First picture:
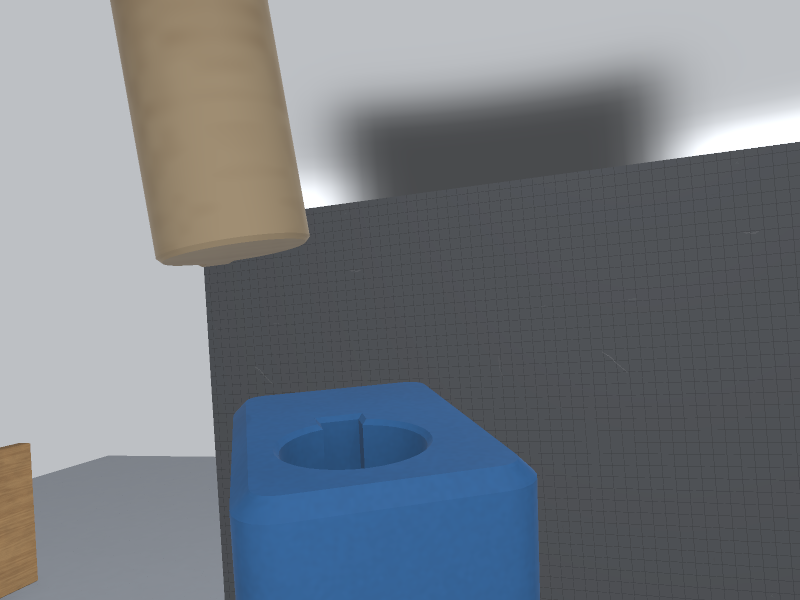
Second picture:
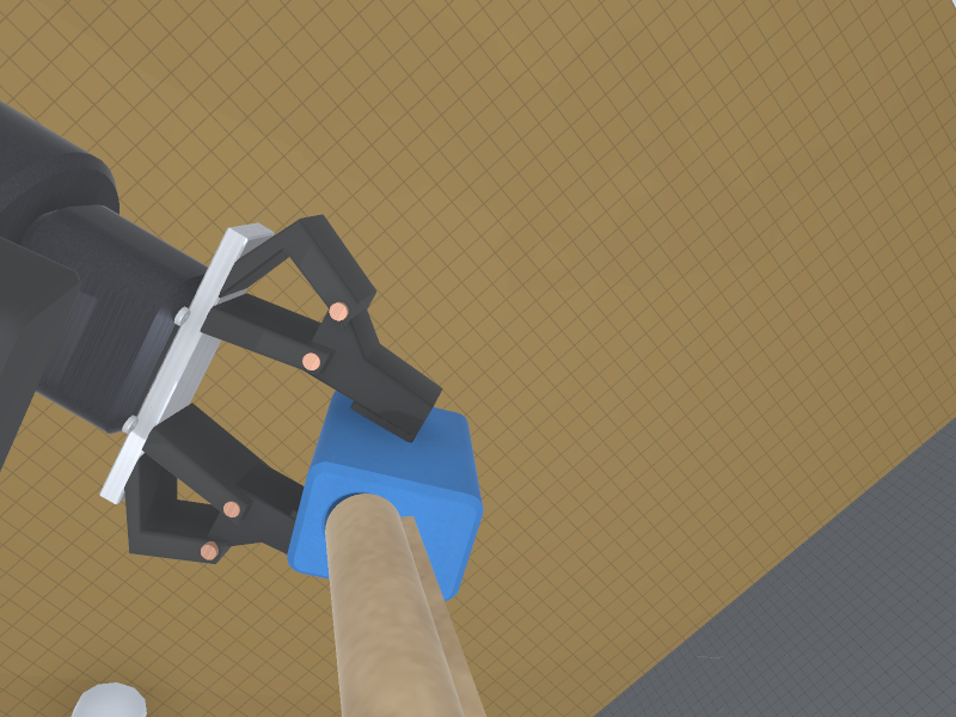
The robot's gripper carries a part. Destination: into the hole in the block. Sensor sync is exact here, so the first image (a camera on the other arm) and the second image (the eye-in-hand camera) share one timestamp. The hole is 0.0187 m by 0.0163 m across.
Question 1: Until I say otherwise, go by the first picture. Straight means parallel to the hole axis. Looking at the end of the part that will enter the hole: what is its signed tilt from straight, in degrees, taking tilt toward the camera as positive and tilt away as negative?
7°

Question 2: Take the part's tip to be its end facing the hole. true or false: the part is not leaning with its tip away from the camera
true

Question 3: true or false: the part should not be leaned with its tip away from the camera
false

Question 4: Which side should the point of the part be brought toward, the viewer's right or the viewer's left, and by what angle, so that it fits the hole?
The viewer's left, 7°

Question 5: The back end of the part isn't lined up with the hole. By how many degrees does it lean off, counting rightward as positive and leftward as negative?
-7°

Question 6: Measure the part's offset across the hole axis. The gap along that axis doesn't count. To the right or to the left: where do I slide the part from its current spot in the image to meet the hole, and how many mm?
To the right, 11.1 mm

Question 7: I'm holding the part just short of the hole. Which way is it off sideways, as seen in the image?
Left.

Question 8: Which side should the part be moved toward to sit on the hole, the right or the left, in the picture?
right

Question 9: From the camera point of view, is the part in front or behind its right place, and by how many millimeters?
In front, 1.1 mm
